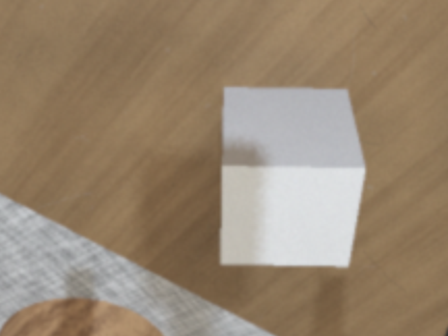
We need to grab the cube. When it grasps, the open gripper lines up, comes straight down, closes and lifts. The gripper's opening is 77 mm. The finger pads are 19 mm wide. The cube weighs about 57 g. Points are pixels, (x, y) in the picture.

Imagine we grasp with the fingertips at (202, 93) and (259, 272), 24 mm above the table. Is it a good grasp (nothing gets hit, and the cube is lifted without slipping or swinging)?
Yes.
